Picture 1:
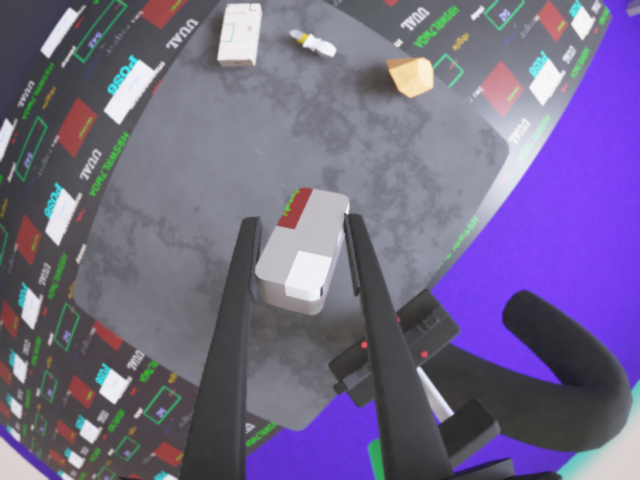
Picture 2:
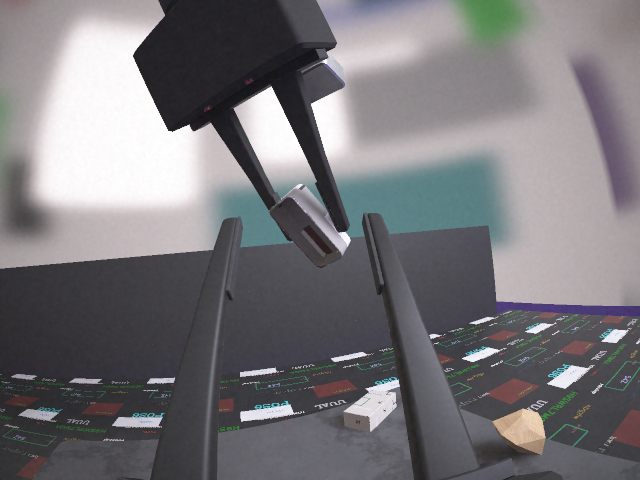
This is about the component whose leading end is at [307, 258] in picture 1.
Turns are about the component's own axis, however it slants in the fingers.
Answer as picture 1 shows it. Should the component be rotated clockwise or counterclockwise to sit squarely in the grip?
Counterclockwise
